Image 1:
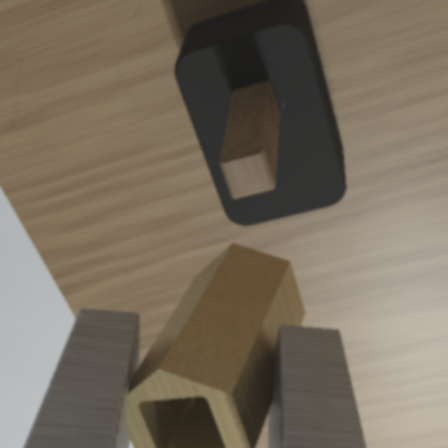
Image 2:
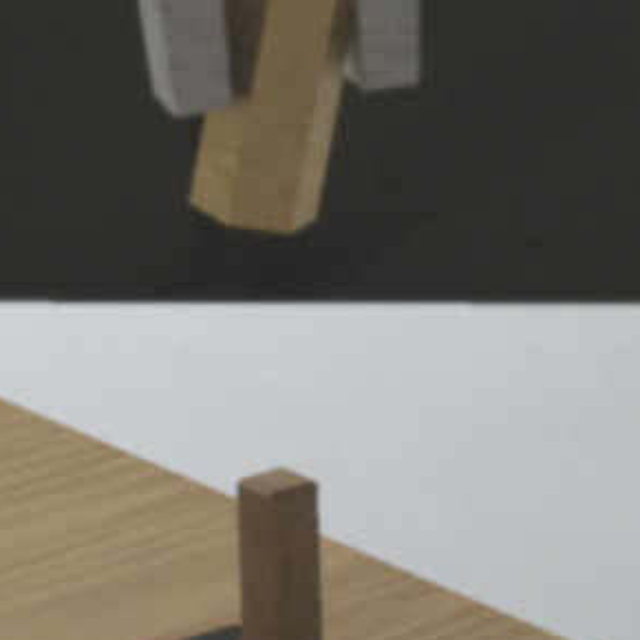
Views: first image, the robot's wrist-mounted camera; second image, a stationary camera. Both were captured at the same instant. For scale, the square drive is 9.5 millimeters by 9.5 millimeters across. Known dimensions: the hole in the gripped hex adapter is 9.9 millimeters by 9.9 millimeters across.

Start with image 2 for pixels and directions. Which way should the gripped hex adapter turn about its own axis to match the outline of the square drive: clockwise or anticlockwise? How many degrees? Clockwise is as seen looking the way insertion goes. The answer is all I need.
1° clockwise
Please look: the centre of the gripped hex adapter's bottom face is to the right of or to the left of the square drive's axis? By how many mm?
2 mm left
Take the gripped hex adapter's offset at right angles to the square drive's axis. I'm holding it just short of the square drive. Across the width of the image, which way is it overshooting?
To the left.
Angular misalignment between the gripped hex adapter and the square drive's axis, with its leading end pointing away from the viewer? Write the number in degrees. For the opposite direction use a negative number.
1
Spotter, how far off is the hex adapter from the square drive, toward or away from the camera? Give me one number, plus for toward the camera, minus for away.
+2 mm
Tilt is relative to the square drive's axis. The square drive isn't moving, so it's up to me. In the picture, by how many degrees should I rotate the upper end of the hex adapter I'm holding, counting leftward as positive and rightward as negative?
12°
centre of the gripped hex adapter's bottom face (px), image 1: (250, 293)
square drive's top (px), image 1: (247, 175)
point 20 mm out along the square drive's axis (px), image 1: (241, 225)
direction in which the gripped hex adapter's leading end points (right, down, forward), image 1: [0.29, -0.52, 0.80]
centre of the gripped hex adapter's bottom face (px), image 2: (252, 212)
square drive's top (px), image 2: (277, 479)
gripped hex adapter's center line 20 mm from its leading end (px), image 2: (276, 84)
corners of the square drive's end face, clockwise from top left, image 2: (240, 478), (282, 466), (313, 480), (271, 492)
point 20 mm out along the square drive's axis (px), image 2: (273, 355)
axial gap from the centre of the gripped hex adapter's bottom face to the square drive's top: 43 mm
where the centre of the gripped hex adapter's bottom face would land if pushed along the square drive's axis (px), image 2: (261, 484)
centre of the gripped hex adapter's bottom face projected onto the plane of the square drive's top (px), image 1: (262, 170)
